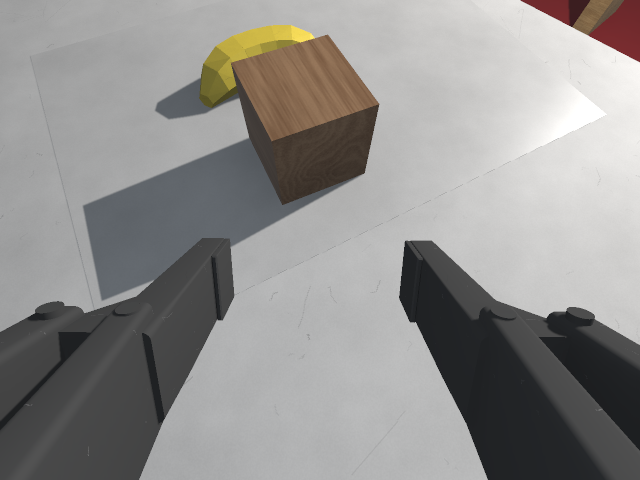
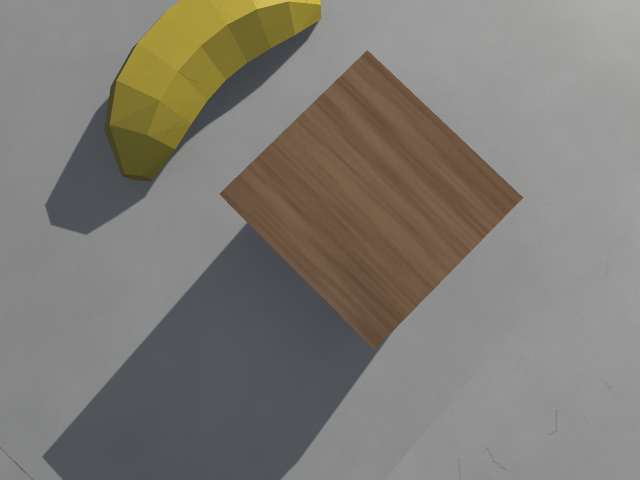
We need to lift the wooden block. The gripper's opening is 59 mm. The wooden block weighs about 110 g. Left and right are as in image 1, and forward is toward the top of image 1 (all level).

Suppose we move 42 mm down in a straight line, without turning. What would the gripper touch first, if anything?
Nothing
